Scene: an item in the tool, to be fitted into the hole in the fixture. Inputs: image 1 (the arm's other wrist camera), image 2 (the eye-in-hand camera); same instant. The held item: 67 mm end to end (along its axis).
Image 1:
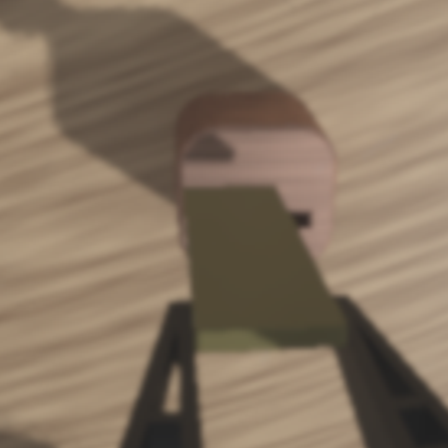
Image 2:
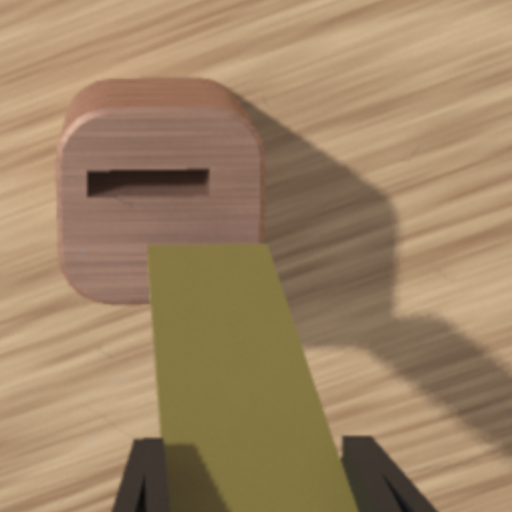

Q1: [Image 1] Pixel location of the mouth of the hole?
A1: (266, 221)

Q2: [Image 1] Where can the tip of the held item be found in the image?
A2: (228, 193)

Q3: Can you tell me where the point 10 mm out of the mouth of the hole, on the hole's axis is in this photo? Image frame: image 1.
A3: (272, 241)

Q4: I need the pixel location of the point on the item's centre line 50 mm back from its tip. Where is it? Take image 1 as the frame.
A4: (256, 288)

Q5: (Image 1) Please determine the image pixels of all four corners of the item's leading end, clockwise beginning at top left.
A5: (182, 186), (275, 184), (274, 199), (182, 201)

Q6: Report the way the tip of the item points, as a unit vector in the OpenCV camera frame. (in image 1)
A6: [0.01, -0.10, 1.00]

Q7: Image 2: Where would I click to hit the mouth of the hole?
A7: (148, 183)

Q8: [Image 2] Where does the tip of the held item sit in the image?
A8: (206, 253)

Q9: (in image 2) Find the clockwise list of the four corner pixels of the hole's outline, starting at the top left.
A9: (86, 170), (210, 168), (209, 195), (86, 197)

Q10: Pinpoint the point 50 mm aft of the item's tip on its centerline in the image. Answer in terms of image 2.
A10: (247, 454)

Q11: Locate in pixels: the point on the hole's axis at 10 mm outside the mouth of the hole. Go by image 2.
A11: (150, 200)

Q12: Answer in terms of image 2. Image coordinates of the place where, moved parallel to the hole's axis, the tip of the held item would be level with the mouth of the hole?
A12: (203, 239)

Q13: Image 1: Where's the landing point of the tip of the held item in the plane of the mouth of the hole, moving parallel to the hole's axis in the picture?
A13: (226, 180)

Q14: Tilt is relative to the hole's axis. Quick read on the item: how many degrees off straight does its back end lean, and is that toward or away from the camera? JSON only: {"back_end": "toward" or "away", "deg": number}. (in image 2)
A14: {"back_end": "away", "deg": 6}

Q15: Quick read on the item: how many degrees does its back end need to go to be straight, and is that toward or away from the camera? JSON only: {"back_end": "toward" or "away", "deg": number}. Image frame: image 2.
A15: {"back_end": "toward", "deg": 6}

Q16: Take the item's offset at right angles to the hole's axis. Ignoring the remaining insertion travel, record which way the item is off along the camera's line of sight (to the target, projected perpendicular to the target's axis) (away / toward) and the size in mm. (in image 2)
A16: Away, 11 mm

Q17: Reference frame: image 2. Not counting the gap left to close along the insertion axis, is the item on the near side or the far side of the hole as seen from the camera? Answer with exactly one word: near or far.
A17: far
